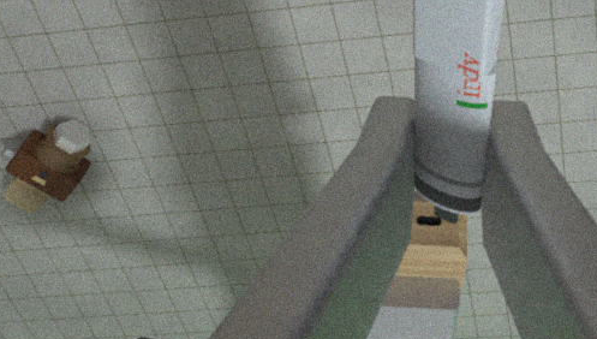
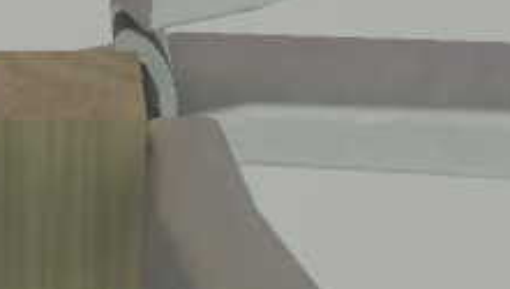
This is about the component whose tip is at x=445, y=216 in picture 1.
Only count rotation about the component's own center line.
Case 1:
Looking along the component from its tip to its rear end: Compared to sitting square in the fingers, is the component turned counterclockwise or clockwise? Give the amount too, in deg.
25 degrees counterclockwise
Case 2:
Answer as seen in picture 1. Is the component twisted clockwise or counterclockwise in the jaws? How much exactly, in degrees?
25 degrees clockwise
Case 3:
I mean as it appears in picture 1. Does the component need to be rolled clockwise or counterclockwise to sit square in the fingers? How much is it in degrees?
25 degrees counterclockwise
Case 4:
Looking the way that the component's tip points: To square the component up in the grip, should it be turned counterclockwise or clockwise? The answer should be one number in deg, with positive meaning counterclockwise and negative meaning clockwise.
25
